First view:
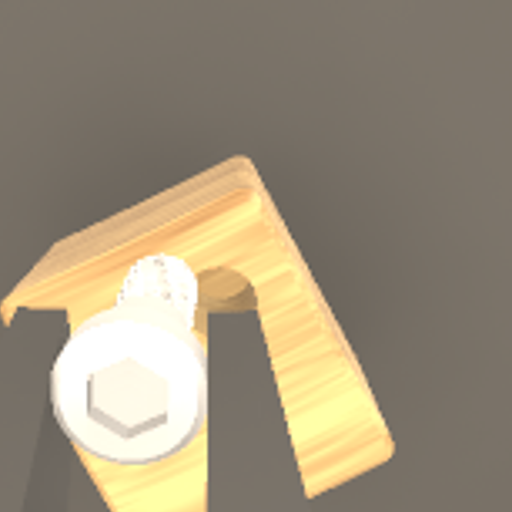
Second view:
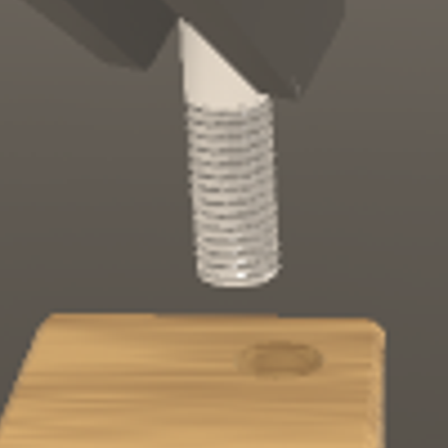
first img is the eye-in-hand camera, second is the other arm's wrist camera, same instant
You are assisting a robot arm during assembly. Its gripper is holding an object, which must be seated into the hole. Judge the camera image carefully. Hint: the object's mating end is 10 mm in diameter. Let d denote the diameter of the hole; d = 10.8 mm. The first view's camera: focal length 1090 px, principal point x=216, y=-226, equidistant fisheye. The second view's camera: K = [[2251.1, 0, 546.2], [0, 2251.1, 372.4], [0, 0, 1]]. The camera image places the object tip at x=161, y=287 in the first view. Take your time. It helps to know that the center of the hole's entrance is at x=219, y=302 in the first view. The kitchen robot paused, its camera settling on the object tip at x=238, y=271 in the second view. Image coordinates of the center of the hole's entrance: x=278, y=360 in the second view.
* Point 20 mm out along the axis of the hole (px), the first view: x=218, y=338
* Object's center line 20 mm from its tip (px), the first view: x=149, y=329
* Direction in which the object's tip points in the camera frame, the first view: [0.03, 0.21, 0.98]
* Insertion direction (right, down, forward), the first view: [0.01, 0.25, 0.97]
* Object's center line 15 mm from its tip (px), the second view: x=231, y=153
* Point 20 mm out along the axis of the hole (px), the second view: x=275, y=200
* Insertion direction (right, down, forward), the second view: [-0.04, 0.90, 0.43]
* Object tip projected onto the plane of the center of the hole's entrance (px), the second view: x=240, y=334
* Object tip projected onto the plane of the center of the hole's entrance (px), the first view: x=165, y=275
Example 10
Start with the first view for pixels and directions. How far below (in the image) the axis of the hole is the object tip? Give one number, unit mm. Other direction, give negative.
-4.0
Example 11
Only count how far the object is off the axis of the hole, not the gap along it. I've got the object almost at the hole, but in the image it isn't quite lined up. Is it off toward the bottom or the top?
top
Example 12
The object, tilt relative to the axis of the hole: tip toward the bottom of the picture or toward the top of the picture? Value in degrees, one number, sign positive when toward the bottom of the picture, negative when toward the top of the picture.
-2
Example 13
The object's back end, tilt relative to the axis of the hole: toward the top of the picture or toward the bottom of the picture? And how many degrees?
Down, 2 degrees
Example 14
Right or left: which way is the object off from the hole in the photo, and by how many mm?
Left, 7.7 mm
